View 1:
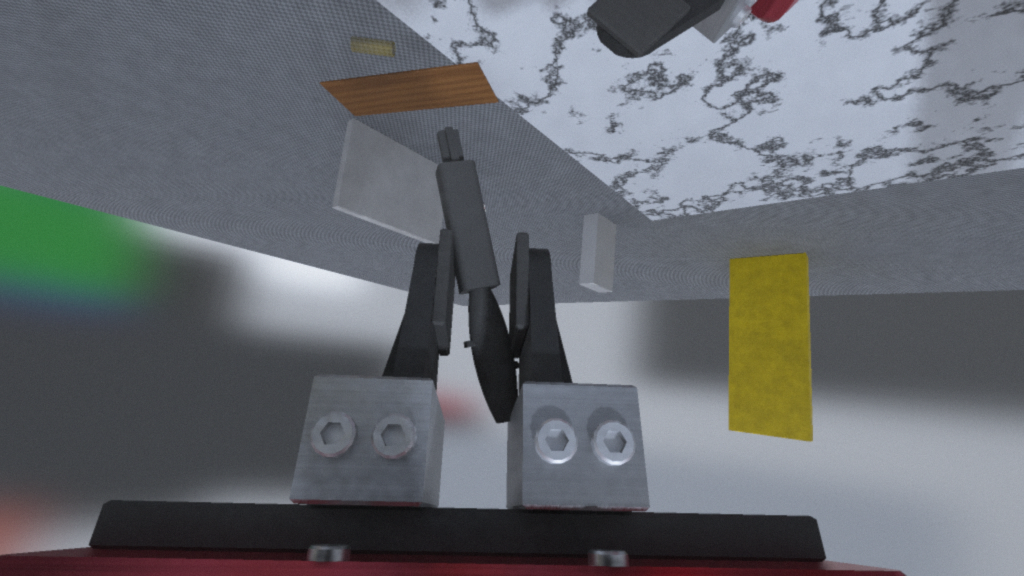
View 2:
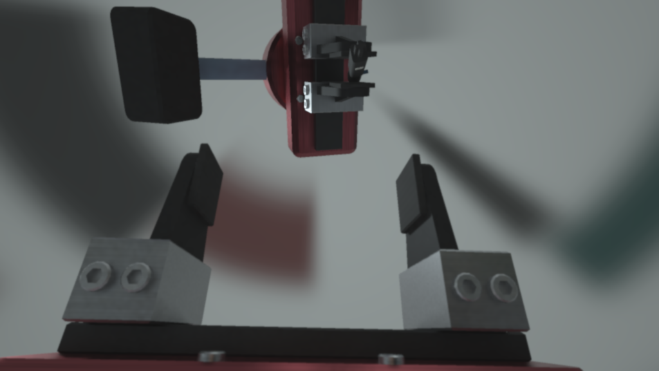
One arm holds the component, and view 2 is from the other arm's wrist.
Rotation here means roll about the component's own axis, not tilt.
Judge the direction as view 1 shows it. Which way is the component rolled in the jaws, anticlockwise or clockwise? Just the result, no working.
clockwise
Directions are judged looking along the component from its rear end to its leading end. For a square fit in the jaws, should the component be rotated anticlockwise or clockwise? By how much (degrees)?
12° anticlockwise
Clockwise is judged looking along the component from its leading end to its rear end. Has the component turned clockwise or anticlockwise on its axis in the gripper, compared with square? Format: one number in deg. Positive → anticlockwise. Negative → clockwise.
12
